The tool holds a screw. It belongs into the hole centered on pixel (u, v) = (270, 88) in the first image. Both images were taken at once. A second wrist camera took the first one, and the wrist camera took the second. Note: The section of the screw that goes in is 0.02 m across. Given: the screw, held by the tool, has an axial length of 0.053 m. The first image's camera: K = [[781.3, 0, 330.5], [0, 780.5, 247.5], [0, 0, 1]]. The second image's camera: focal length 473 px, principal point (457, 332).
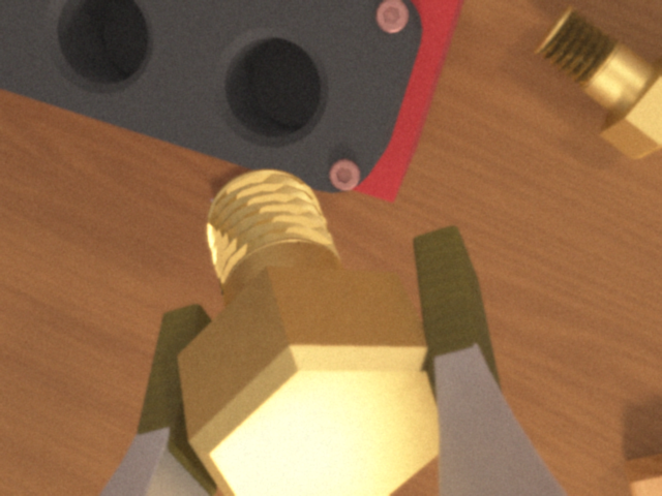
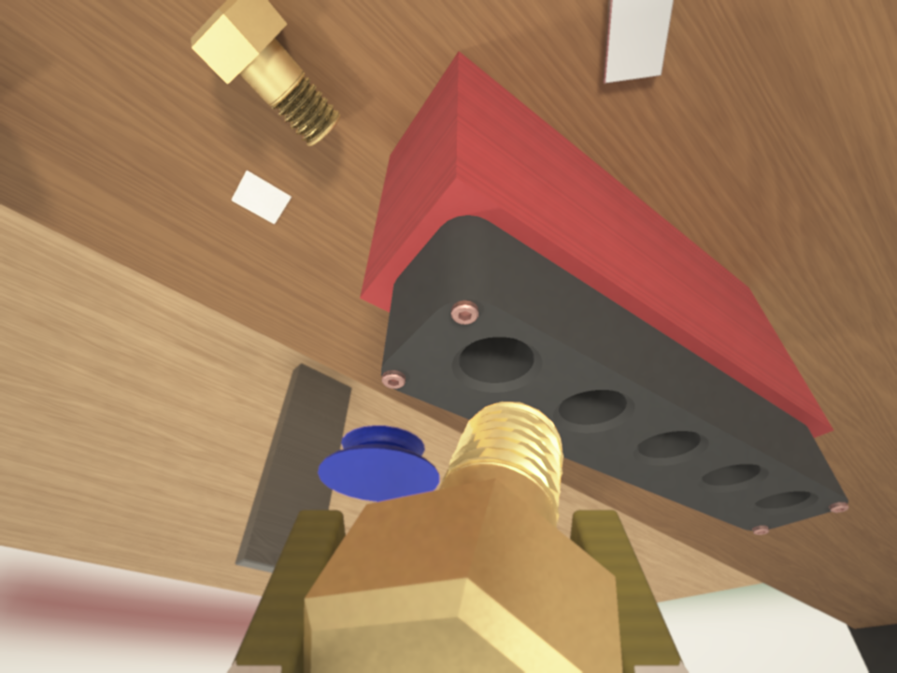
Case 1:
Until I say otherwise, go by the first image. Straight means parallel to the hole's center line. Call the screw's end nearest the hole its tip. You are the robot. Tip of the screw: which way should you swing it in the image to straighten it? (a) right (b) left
a
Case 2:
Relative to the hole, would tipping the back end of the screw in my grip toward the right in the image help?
No
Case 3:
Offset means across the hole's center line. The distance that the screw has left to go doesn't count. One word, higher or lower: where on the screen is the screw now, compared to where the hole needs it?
lower
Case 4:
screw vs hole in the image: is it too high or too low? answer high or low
low
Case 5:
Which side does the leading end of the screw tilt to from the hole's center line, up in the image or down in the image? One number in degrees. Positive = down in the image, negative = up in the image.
-21
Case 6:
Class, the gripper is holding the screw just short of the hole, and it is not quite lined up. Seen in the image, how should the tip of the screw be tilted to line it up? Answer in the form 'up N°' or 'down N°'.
down 21°
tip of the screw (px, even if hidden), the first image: (262, 214)
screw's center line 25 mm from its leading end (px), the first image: (290, 306)
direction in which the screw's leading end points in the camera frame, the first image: [-0.24, -0.59, 0.77]
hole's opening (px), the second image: (496, 366)
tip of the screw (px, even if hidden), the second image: (512, 444)
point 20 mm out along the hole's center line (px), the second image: (500, 429)
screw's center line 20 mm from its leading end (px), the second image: (495, 510)
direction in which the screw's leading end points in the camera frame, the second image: [0.24, -0.31, 0.92]
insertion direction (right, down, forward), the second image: [0.01, -0.74, 0.67]
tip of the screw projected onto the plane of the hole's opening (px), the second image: (502, 316)
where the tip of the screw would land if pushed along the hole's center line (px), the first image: (302, 178)
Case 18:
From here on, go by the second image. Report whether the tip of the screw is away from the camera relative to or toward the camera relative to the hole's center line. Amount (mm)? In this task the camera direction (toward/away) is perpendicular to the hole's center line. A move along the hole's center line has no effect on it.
toward, 20 mm
